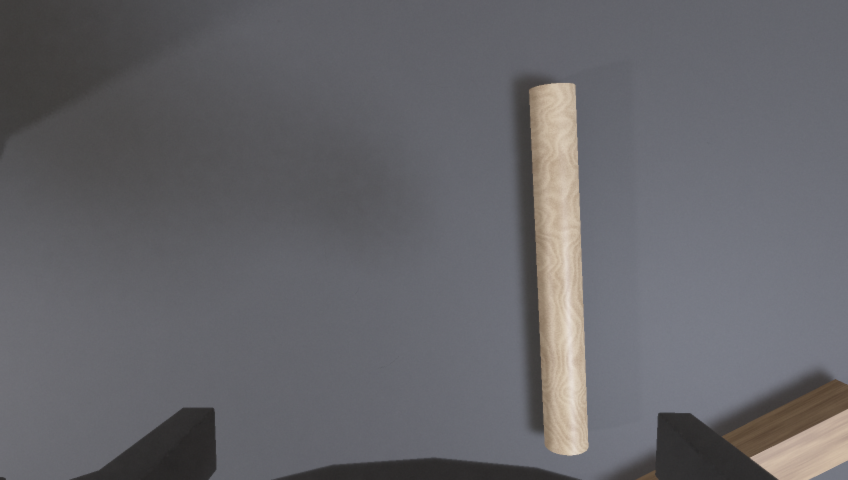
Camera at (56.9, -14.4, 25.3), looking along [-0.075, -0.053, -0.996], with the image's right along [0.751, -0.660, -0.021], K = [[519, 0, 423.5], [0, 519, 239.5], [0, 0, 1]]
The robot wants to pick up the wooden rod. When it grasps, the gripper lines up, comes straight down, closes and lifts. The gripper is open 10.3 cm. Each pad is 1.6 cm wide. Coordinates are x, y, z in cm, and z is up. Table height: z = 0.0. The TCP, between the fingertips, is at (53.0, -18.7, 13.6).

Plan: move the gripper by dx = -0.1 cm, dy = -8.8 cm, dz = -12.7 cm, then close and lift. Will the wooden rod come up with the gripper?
Yes

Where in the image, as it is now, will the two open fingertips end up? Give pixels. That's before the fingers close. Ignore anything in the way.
(446, 449) and (659, 451)

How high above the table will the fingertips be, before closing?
0.9 cm
